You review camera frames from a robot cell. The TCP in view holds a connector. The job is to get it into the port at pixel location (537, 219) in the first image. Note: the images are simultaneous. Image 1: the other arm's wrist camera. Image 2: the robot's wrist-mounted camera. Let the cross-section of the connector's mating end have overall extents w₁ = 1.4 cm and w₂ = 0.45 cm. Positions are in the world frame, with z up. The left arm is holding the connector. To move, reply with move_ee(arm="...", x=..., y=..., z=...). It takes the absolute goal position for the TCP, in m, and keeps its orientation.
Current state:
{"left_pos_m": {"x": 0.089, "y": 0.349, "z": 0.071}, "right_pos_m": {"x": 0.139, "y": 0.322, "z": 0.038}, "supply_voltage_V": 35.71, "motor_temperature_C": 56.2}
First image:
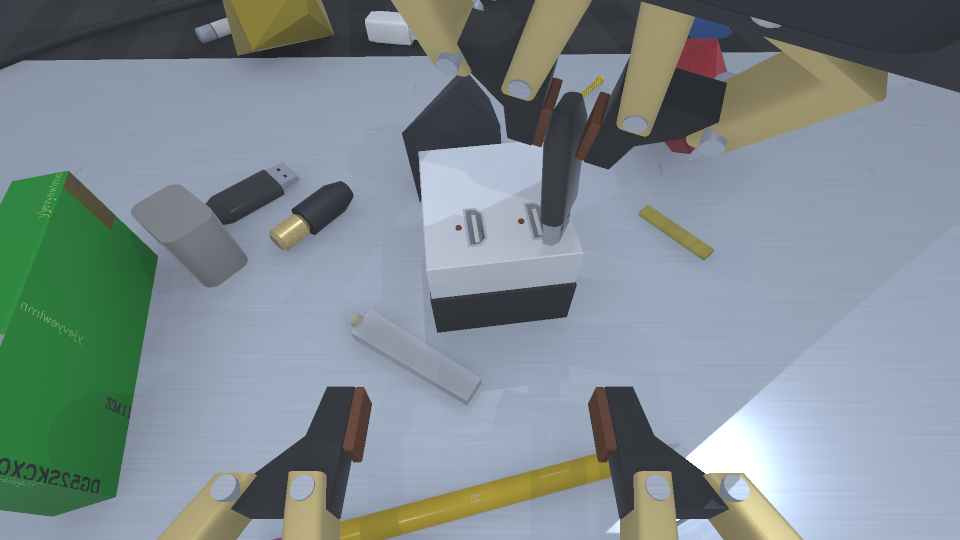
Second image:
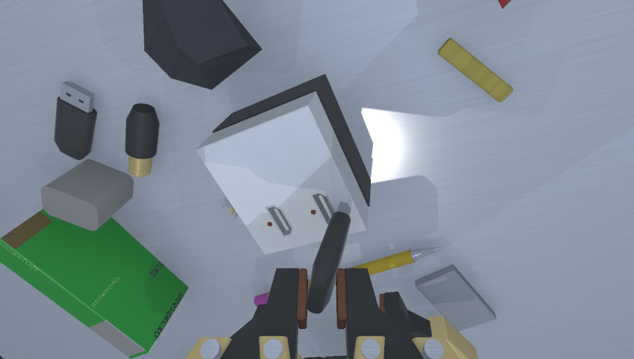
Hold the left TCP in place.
move_ee(arm="left", x=0.089, y=0.349, z=0.071)
